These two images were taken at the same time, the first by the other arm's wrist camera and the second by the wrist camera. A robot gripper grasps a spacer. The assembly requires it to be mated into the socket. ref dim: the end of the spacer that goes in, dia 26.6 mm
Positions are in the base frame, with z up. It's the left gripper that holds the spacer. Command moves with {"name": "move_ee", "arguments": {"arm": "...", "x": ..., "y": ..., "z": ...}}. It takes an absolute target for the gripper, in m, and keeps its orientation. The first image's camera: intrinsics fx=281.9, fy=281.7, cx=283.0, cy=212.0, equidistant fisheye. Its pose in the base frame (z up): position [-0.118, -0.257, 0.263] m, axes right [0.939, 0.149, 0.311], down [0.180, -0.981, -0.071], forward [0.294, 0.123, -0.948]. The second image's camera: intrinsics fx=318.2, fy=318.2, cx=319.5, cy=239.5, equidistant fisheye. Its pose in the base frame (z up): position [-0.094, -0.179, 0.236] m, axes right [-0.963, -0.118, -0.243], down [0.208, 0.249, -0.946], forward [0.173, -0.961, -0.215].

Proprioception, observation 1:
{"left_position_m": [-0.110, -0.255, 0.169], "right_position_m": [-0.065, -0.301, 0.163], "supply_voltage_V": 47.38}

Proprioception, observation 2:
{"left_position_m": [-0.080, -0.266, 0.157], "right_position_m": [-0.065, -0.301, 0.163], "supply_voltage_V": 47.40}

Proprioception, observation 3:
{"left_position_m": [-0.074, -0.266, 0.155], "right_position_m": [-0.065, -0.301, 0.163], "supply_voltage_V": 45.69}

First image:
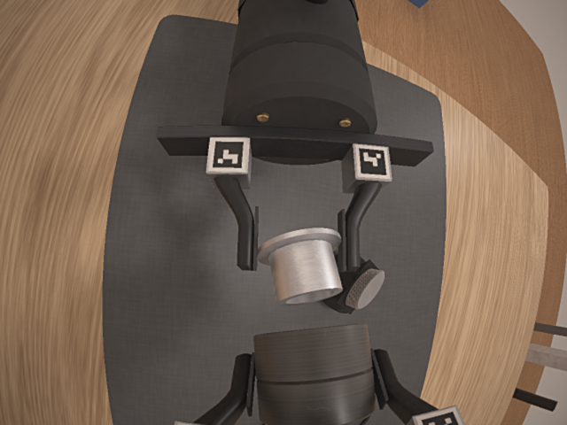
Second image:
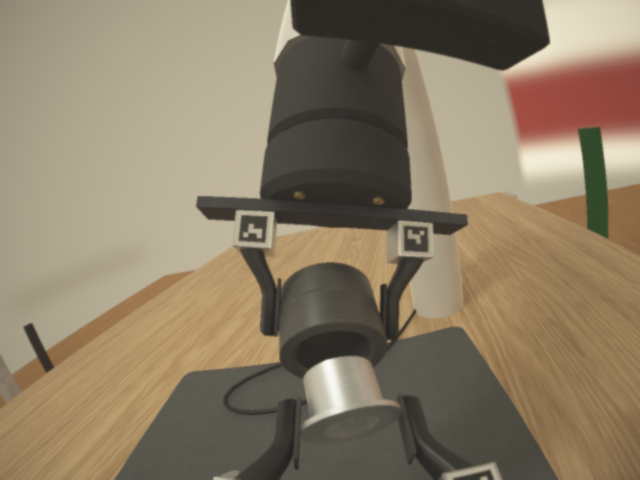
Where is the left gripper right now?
[-0.074, -0.266, 0.155]
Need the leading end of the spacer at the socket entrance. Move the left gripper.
{"name": "move_ee", "arguments": {"arm": "left", "x": -0.071, "y": -0.280, "z": 0.155}}
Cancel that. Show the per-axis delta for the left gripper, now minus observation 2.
[0.006, 0.000, -0.002]
